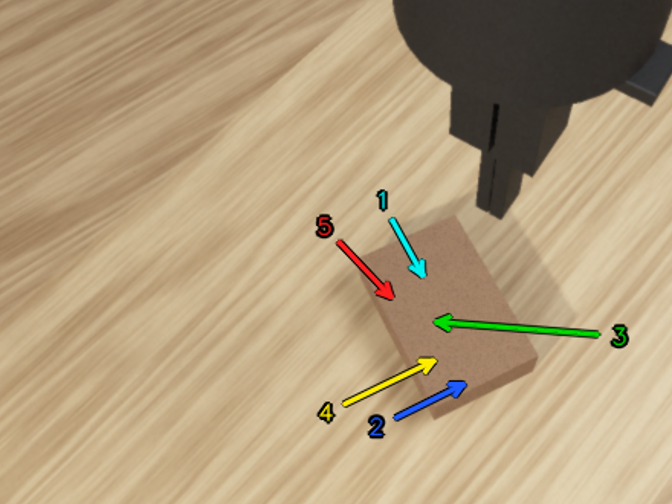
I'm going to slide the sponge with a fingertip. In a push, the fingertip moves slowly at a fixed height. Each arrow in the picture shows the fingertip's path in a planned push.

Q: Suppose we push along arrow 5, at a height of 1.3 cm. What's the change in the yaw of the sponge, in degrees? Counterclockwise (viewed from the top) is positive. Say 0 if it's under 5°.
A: 11
